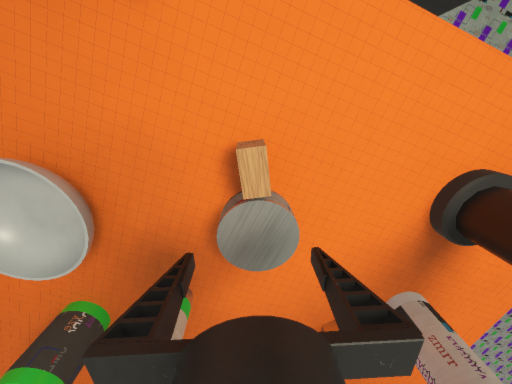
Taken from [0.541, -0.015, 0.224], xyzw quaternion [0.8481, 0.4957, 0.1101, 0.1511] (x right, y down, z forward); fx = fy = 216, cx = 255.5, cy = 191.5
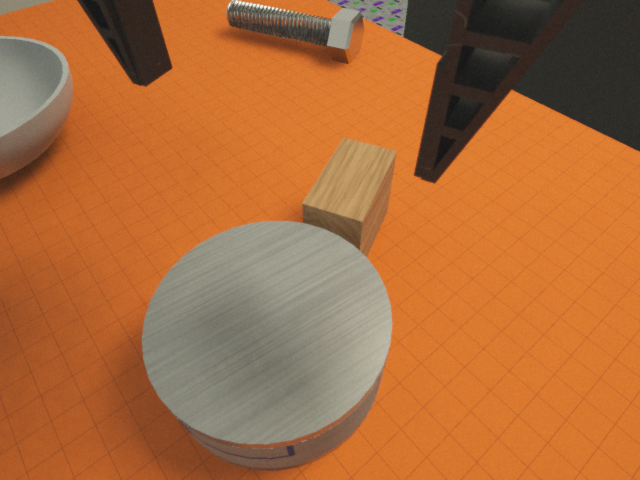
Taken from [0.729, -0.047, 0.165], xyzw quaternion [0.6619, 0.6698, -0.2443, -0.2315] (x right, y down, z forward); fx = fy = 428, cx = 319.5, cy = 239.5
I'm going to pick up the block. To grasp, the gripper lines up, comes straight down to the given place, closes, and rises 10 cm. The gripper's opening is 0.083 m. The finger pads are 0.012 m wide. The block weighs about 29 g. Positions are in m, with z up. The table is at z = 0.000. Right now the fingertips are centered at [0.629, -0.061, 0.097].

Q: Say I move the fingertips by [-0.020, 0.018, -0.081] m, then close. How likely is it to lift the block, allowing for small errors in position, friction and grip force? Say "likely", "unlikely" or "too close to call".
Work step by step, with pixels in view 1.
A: Open fingertips: [215, 185] and [296, 182]
Their height above the table: 0.016 m
Way in: clear.
The fingers overlap it by 0.025 m from their tips.
Width at the pads: 0.026 m
Once gripped, the pads press on it head-on.
Weight: about 29 g
Center of mass: [253, 167], 0.020 m horizontally from the middle of where it's gripped
The pads can hold that.
Answer: likely
